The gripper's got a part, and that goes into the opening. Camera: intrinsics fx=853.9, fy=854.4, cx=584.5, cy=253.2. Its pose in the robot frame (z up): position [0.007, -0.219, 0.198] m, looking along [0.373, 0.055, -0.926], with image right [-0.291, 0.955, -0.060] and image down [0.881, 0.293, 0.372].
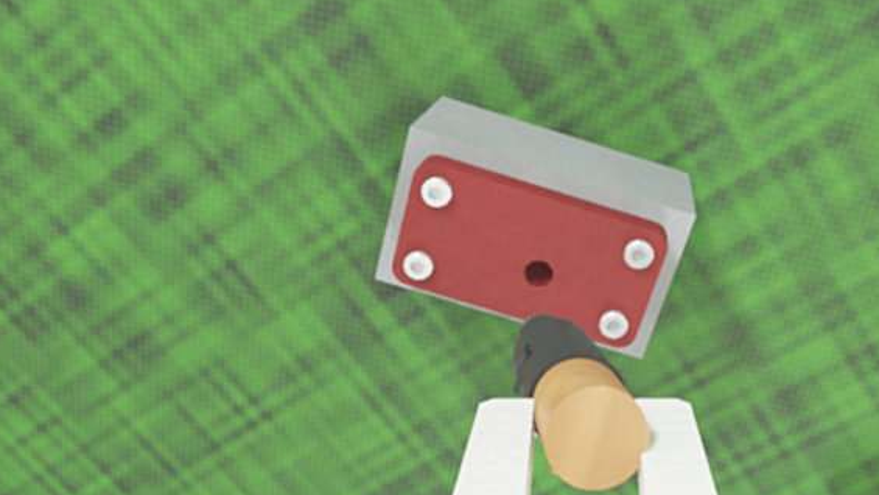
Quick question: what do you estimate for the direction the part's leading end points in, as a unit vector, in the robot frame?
[0.33, -0.12, -0.94]

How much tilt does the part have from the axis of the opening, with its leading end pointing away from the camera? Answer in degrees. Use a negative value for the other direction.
19

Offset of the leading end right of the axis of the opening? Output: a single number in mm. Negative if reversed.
2.3

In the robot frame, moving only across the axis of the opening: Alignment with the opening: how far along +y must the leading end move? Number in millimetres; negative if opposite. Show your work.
Move right ≈ -2.3 mm, along [-0.04, 1.00, 0.00]
Move farther from the camera ≈ 2.4 mm, along [1.00, 0.04, 0.00]
y: -2.3 × 1.0 + 2.4 × 0.04 = -2.2 mm
Answer: -2.2

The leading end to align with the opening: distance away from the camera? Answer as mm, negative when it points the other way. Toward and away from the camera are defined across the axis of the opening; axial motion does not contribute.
2.4

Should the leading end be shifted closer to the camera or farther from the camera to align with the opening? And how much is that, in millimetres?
farther, 2.4 mm

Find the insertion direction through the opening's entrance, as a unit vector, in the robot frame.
[0.00, 0.00, -1.00]

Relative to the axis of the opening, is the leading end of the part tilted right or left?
left

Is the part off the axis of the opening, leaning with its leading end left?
yes

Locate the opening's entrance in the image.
(538, 274)

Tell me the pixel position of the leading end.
(537, 327)

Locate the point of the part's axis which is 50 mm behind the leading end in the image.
(579, 405)

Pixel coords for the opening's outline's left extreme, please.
(524, 270)

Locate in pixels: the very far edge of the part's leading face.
(534, 338)

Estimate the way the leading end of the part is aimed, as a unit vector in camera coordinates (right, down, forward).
[-0.15, -0.10, 0.98]

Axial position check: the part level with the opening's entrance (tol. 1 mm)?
no

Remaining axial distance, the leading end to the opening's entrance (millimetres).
27.7 mm

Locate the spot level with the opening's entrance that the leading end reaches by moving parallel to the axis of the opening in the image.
(552, 267)

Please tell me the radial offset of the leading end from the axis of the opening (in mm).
3.3 mm
